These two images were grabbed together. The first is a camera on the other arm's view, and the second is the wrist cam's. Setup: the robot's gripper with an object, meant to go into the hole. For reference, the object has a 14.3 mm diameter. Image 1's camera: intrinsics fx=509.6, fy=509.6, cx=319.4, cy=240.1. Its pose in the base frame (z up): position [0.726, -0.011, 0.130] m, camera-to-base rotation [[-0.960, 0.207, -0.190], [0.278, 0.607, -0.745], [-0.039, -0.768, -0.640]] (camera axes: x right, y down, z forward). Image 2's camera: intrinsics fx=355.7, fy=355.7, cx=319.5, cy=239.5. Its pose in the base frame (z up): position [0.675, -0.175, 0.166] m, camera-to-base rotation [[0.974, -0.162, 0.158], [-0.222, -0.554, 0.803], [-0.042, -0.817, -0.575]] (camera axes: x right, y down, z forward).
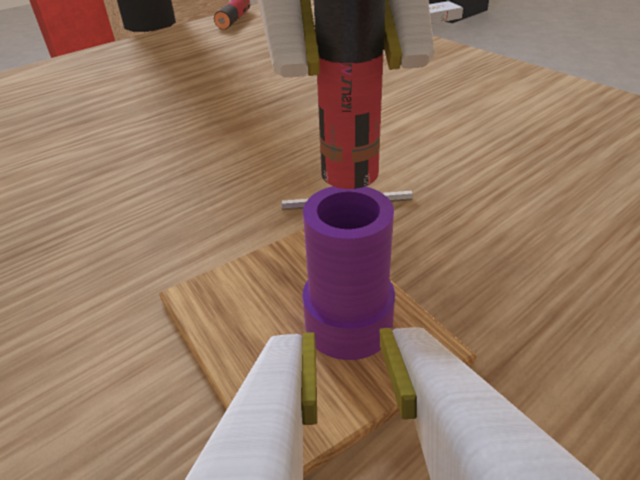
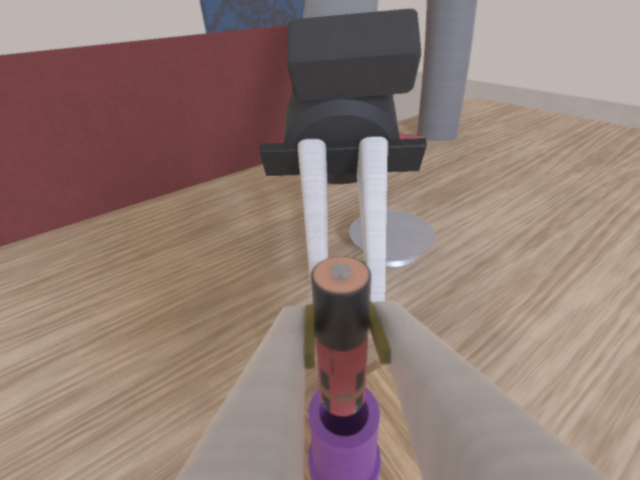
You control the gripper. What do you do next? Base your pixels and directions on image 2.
It's lined up and straight, so slide it straight in.
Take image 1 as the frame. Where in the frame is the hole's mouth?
(348, 209)
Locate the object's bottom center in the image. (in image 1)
(349, 174)
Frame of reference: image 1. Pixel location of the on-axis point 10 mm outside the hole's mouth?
(348, 177)
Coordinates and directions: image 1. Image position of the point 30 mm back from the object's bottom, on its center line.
(349, 53)
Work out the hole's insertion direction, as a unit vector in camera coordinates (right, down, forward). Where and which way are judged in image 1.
[0.04, 0.77, 0.64]
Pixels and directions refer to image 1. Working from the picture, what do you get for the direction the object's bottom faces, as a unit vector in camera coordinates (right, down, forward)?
[0.04, 0.77, 0.64]
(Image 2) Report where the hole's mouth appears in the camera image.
(343, 411)
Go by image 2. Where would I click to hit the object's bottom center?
(342, 394)
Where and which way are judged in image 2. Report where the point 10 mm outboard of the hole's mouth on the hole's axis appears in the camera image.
(343, 394)
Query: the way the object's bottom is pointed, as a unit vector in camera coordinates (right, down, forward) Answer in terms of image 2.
[0.04, 0.82, 0.57]
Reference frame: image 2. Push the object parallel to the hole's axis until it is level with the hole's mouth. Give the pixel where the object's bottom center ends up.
(342, 412)
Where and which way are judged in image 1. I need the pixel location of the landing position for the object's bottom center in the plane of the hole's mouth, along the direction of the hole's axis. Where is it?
(349, 208)
